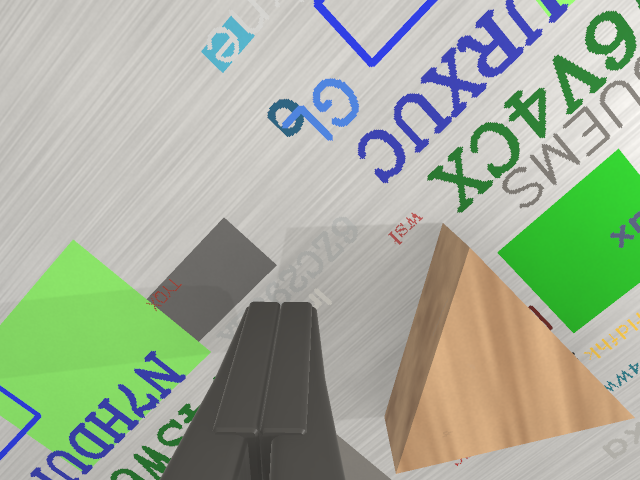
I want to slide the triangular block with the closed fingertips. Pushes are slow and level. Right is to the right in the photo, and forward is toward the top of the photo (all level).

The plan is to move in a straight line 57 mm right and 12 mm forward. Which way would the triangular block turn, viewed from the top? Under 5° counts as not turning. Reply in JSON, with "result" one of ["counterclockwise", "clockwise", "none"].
{"result": "clockwise"}

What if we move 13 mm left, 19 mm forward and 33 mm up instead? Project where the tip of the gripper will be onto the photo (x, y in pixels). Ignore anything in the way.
[181, 331]

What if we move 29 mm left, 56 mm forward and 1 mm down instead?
[143, 104]
